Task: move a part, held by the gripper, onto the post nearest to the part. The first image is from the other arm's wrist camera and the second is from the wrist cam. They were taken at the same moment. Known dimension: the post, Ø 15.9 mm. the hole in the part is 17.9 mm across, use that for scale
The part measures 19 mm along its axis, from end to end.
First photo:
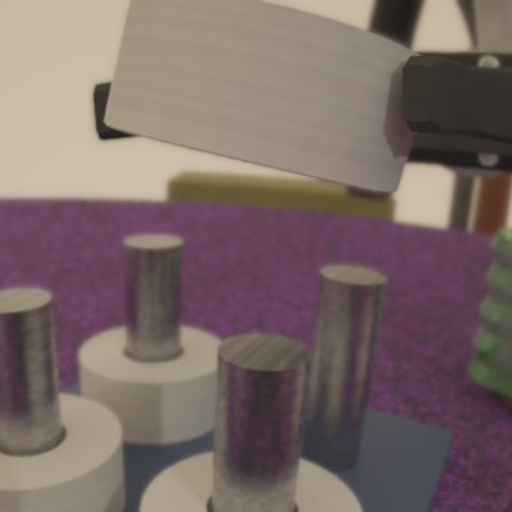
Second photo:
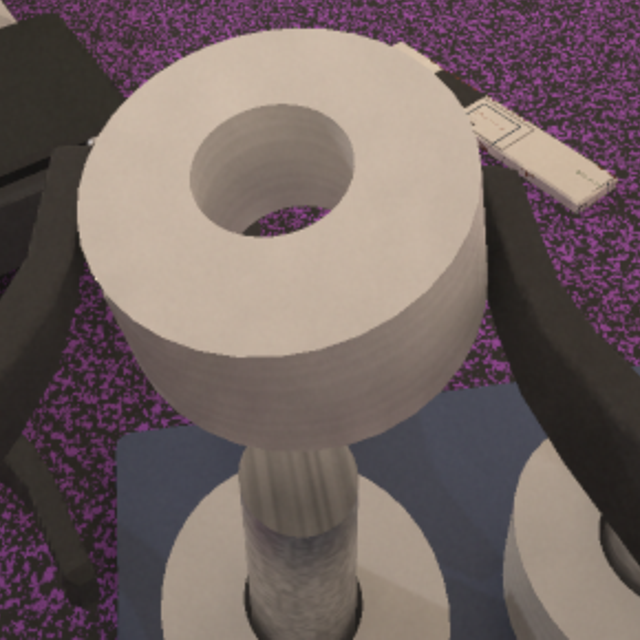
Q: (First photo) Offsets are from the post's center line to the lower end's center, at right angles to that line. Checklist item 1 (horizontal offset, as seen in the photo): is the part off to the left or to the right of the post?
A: Left

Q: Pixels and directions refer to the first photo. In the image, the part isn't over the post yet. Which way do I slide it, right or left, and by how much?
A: Right, 3.8 mm

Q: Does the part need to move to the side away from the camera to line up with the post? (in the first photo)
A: Yes

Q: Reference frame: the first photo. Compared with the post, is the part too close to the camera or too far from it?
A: Too close

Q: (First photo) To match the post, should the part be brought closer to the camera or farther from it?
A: Farther

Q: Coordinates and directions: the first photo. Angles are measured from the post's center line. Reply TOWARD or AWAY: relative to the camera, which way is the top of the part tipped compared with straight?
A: AWAY

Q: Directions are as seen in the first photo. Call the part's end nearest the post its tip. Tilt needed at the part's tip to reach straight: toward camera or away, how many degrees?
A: Away, 2°

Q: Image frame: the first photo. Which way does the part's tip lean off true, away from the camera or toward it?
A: Toward

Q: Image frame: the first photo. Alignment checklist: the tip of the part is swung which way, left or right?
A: left

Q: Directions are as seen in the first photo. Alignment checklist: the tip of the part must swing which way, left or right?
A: right
